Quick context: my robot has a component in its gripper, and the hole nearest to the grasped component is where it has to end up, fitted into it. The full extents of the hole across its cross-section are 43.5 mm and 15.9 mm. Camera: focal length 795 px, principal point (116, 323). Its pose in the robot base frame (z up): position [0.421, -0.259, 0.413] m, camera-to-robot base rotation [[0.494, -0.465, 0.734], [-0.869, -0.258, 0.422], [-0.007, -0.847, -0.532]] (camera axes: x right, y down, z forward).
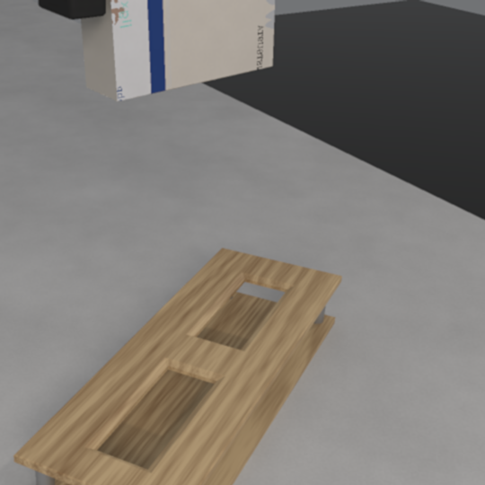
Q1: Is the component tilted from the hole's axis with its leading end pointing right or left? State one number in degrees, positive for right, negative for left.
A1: +3.3
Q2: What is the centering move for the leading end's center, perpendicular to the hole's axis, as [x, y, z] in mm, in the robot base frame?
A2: [-13.3, -3.2, 0.0]
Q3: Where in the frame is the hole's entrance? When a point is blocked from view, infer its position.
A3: (158, 409)
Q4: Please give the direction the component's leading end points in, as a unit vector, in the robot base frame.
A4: [0.02, -0.05, -1.00]
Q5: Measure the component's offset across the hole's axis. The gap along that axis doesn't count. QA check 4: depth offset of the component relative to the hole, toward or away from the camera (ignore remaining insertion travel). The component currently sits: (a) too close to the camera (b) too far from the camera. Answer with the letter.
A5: b
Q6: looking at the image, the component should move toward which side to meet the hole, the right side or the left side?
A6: the left side
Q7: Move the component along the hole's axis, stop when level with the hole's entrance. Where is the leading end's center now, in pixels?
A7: (170, 381)
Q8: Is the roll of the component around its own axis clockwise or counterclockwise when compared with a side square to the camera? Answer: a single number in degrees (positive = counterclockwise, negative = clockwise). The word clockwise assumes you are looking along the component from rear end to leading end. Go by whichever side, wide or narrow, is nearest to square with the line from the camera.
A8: +32.9
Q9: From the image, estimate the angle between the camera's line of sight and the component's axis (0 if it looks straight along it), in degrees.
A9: 75.1°
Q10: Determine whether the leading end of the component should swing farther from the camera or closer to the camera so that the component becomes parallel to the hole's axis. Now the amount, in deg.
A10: 0.0°
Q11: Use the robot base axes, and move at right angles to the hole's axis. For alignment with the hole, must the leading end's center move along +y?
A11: No
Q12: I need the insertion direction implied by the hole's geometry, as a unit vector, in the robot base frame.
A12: [0.00, 0.00, -1.00]
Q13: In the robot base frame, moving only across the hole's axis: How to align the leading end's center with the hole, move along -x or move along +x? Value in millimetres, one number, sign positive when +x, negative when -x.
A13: -13
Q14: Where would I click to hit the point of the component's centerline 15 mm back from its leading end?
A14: (179, 9)
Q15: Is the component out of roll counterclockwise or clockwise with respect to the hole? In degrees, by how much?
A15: Clockwise, 31.1°
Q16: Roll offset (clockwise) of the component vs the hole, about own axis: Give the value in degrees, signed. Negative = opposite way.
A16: +31.1
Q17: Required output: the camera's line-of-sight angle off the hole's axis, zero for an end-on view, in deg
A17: 51.7°
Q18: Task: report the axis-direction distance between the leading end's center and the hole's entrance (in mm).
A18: 88 mm
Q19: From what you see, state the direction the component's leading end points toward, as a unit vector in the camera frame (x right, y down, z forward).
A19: [0.07, 0.85, 0.53]
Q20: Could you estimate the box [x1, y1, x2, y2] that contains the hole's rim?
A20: [94, 362, 216, 465]
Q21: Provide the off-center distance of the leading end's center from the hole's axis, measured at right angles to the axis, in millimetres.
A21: 14 mm
